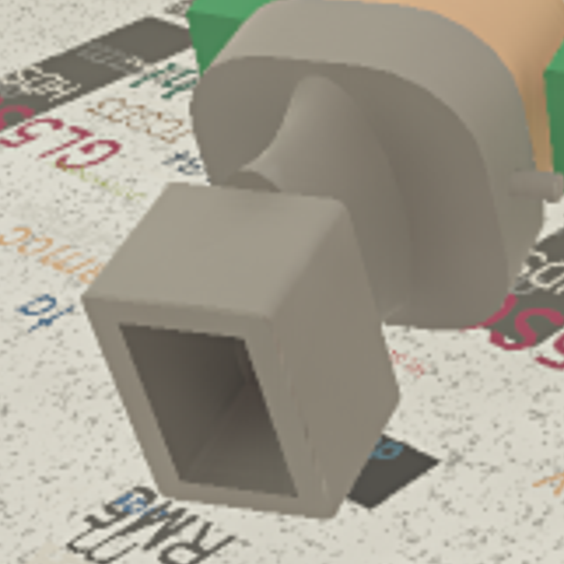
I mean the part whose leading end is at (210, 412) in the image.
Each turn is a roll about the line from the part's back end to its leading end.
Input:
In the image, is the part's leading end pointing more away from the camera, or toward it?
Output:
toward
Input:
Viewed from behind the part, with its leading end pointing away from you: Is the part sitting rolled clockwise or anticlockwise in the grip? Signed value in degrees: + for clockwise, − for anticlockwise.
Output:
4
